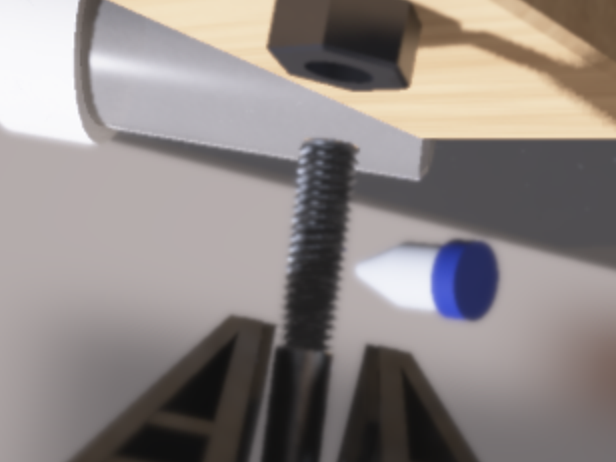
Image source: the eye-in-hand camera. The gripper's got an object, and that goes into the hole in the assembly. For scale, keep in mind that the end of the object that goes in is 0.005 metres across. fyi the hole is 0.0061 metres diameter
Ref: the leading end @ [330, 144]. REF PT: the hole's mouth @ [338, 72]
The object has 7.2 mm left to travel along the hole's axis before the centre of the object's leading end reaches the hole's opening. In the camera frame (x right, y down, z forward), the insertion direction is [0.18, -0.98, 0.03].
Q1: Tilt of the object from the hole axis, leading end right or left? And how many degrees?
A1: left, 3 degrees
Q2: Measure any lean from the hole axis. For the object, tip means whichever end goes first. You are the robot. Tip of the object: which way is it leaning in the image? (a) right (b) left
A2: b
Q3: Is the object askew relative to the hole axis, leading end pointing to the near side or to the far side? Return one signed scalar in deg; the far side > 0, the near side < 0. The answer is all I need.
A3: 1
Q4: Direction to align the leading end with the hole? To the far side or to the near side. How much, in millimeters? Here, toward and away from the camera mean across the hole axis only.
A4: far side, 5.0 mm
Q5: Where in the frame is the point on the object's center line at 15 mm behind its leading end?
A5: [307, 328]
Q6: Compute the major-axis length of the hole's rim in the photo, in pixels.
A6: 71 px
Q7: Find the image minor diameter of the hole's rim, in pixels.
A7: 18 px
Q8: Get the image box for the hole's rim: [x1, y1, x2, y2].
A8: [303, 60, 374, 83]
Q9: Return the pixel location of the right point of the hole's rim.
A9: [374, 79]
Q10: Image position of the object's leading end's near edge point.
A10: [331, 138]
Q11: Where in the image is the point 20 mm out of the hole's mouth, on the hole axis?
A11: [296, 303]
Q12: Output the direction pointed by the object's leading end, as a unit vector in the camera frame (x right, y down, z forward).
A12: [0.12, -0.99, 0.04]
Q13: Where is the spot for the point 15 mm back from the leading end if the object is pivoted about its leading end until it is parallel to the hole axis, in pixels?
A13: [297, 327]
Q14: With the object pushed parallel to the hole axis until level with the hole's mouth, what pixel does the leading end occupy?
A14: [346, 58]
